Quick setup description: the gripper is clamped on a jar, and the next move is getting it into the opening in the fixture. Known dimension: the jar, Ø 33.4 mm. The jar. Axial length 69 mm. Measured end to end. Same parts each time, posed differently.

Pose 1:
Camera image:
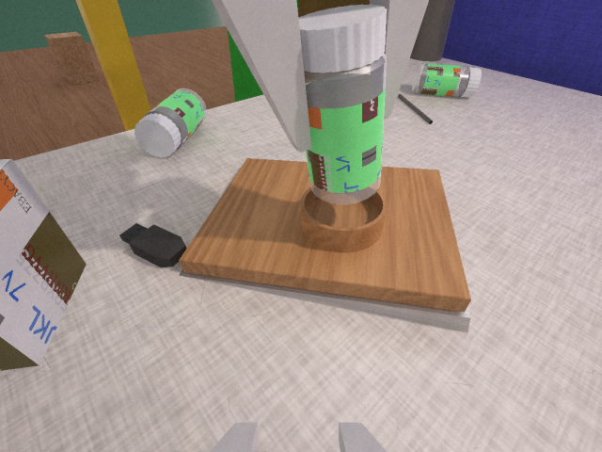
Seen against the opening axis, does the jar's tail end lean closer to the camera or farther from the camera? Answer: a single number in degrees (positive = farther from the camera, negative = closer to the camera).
-3

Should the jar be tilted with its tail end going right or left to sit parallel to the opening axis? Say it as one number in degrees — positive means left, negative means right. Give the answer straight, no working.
-5
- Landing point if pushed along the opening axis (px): (343, 205)
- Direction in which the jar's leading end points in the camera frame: [0.15, 0.70, 0.70]
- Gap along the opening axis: 12.5 mm

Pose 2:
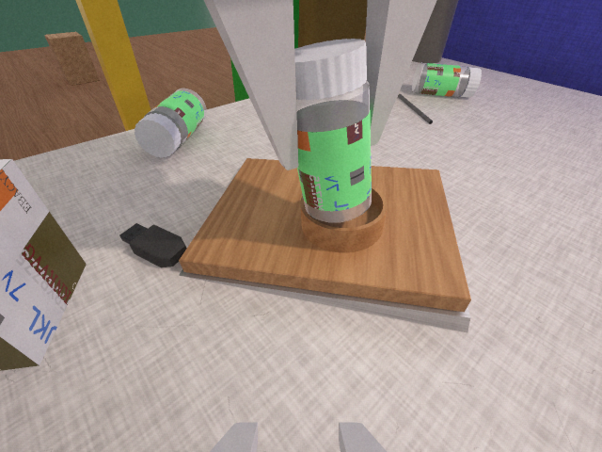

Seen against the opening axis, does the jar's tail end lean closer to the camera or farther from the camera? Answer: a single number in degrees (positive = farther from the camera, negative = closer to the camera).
1

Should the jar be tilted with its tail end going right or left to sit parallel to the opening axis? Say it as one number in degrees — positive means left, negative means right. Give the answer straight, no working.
-7
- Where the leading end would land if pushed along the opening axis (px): (337, 208)
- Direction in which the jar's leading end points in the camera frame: [0.17, 0.75, 0.64]
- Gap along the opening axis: 2.6 mm

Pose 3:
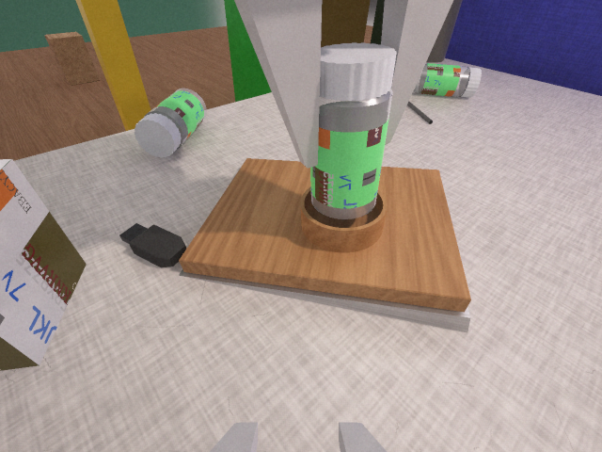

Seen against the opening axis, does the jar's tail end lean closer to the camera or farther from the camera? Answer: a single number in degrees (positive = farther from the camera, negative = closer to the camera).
0

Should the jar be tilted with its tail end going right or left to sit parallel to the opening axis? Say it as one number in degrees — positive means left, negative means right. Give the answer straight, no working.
0
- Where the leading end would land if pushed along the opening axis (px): (343, 201)
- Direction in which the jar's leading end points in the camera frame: [0.05, 0.74, 0.67]
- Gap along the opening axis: 0.2 mm

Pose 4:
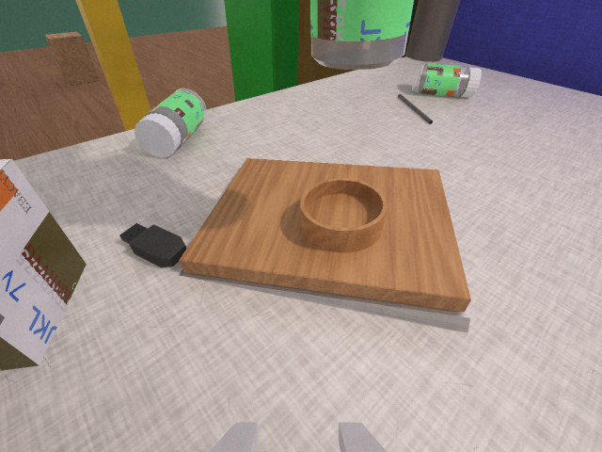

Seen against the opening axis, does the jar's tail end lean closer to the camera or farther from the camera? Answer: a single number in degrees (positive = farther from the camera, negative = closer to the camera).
0

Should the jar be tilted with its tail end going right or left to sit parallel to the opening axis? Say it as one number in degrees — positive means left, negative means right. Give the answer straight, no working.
0
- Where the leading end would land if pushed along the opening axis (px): (346, 204)
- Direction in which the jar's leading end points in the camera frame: [0.05, 0.74, 0.67]
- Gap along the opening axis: 67.6 mm

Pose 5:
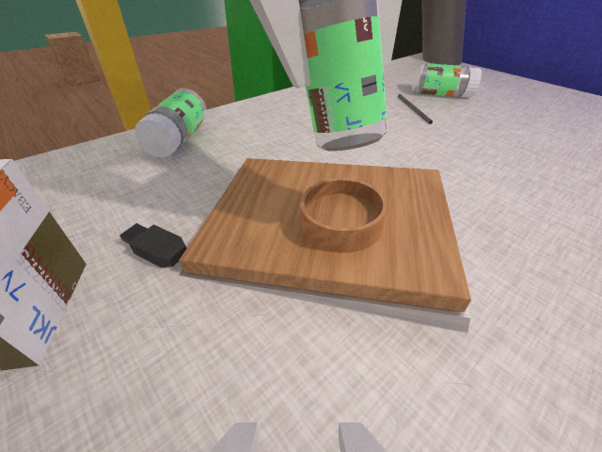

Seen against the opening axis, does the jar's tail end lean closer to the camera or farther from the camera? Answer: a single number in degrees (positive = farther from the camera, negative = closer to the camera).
14

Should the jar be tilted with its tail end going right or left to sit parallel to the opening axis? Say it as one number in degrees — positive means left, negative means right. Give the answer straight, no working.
-12
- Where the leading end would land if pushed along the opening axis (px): (347, 193)
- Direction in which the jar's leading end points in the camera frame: [0.21, 0.87, 0.44]
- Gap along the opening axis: 30.3 mm

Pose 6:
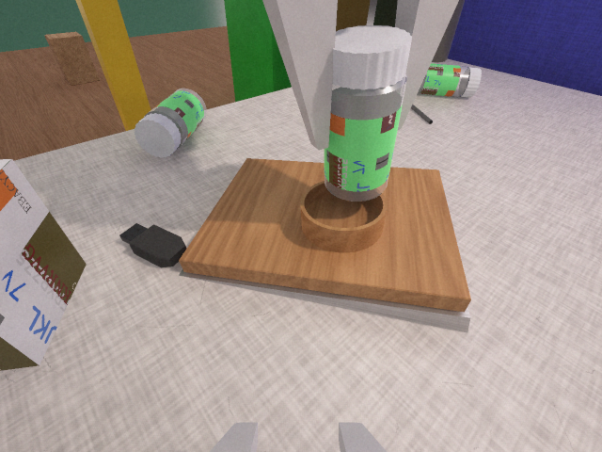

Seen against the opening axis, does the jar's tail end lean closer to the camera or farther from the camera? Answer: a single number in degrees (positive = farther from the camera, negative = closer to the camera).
-6

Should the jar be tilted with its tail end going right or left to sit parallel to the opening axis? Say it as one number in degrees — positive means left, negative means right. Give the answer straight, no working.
0
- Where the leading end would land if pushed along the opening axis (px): (354, 189)
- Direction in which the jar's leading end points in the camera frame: [0.08, 0.66, 0.74]
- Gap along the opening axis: 4.1 mm

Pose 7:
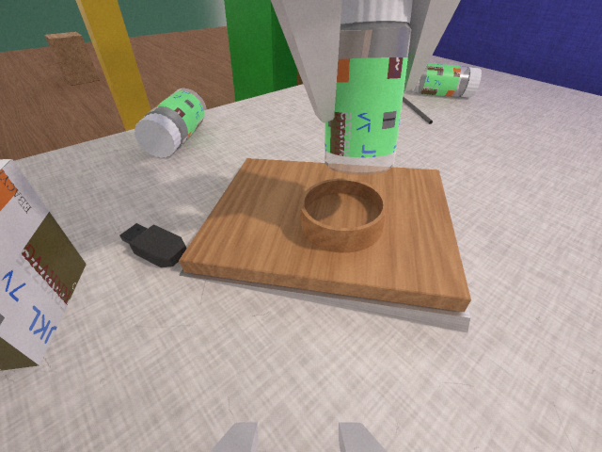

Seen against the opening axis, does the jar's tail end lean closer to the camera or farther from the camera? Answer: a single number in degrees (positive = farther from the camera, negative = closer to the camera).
14

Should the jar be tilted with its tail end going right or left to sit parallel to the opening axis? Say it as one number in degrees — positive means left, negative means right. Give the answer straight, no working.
-1
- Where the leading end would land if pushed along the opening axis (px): (355, 197)
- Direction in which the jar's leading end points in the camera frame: [0.03, 0.88, 0.48]
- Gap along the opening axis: 19.0 mm
